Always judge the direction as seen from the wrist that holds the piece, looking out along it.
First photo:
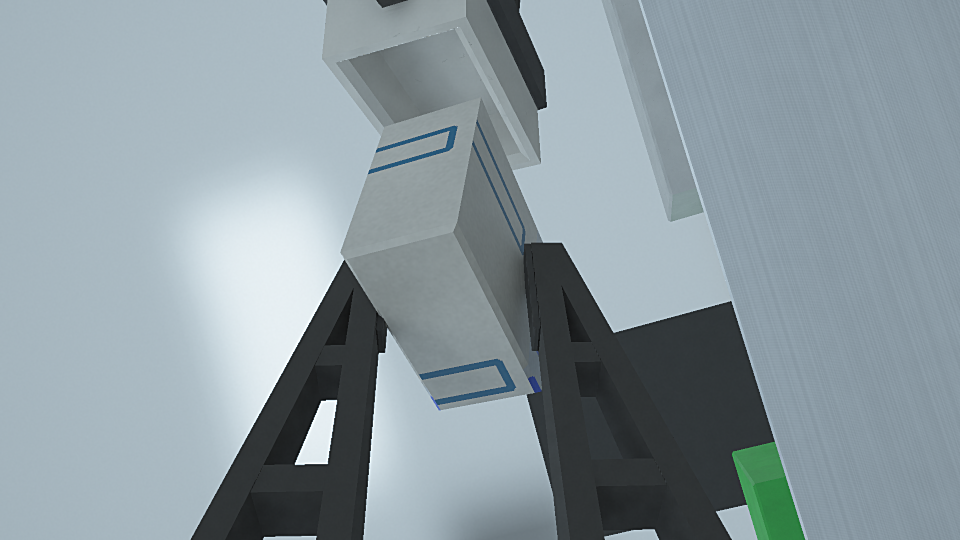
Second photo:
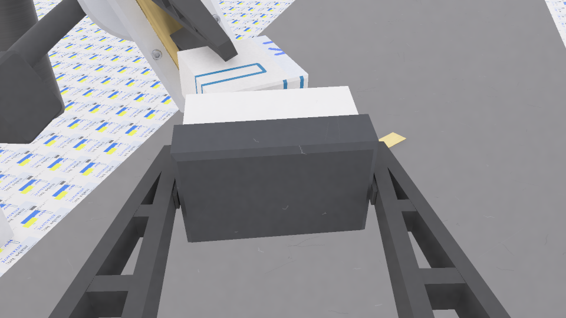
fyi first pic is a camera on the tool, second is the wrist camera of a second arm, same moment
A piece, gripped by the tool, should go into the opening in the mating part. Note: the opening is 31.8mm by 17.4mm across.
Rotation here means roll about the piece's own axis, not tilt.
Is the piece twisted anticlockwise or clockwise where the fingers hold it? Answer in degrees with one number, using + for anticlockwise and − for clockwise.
+22

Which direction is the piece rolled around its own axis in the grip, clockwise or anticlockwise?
anticlockwise
